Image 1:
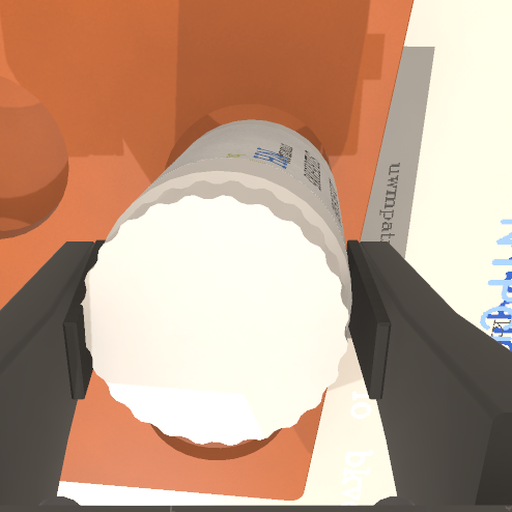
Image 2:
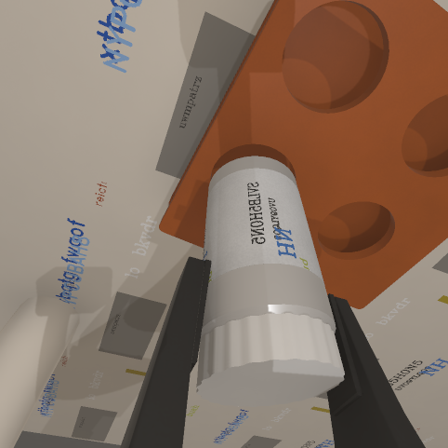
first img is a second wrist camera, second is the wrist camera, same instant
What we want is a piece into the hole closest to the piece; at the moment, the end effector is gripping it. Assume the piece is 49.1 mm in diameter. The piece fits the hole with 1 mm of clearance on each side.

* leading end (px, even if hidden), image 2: [252, 189]
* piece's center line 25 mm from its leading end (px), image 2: [255, 223]
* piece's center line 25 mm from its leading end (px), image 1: [245, 227]
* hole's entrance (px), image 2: [253, 183]
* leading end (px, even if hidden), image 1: [252, 205]
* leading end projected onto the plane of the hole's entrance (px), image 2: [252, 180]
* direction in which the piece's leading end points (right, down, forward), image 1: [0.11, -0.35, 0.93]
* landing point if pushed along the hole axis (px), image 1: [251, 194]
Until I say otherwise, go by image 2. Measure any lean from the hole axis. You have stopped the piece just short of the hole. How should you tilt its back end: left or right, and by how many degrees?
Left, 4°
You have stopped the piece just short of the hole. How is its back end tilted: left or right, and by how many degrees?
Right, 4°
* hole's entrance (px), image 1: [247, 189]
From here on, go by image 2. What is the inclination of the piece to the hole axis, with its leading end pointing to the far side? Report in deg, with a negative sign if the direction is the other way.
-9
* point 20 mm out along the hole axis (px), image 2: [253, 203]
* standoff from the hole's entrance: 9.3 mm
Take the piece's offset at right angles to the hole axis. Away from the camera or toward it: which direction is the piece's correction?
Away from the camera.
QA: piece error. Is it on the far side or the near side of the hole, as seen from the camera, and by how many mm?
Near side, 1.8 mm
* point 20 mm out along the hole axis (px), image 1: [250, 213]
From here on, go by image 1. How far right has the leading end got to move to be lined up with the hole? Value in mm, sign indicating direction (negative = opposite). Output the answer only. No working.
-0.9
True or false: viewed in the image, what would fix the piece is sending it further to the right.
False
